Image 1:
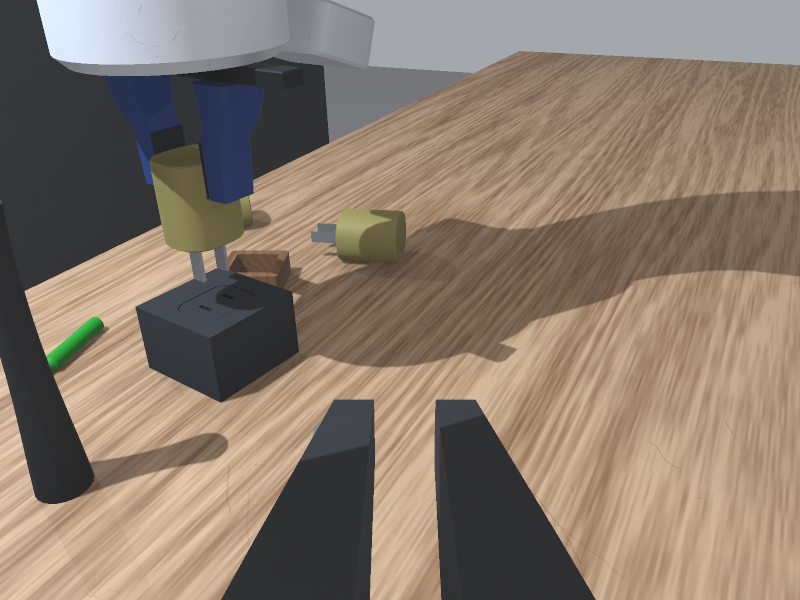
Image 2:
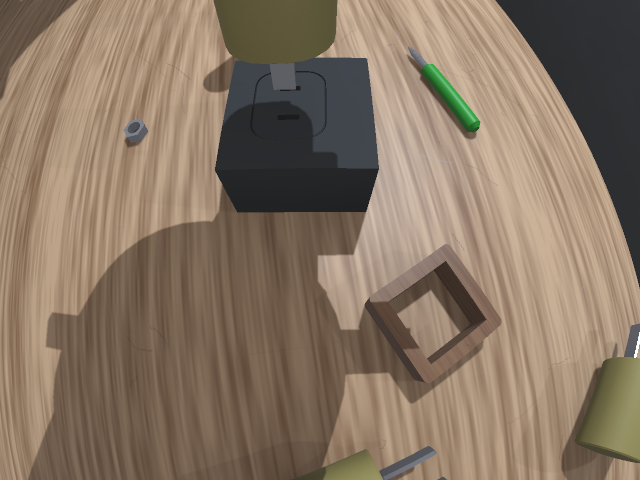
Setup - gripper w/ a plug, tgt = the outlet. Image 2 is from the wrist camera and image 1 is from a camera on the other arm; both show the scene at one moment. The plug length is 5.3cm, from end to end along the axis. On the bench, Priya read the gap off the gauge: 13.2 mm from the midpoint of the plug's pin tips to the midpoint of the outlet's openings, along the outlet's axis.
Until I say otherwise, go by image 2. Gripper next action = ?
It's lined up and straight, so push it straight in.
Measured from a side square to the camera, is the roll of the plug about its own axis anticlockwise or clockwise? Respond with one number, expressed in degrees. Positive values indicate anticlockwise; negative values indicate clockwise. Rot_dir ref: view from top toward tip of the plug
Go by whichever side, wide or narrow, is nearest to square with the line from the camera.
-7.3
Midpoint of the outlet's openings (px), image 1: (216, 302)
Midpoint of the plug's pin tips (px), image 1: (212, 275)
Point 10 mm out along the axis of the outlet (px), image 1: (213, 281)
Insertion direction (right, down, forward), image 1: [0.03, 0.88, 0.47]
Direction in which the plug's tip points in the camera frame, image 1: [0.03, 0.88, 0.47]
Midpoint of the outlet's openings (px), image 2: (289, 102)
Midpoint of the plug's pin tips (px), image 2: (286, 73)
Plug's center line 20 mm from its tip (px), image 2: (280, 19)
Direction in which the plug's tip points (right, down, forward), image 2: [0.00, 0.32, 0.95]
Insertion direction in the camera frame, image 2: [0.00, 0.33, 0.95]
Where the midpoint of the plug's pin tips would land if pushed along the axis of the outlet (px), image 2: (289, 102)
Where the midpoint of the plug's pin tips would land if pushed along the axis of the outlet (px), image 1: (216, 302)
